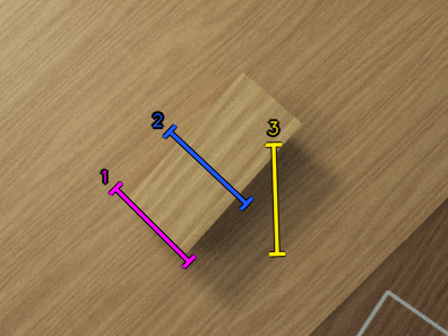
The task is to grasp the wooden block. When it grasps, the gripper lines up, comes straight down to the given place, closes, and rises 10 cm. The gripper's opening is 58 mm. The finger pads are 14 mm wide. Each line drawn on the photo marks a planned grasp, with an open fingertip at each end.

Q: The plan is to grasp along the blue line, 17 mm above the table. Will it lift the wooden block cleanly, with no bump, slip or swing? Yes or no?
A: Yes
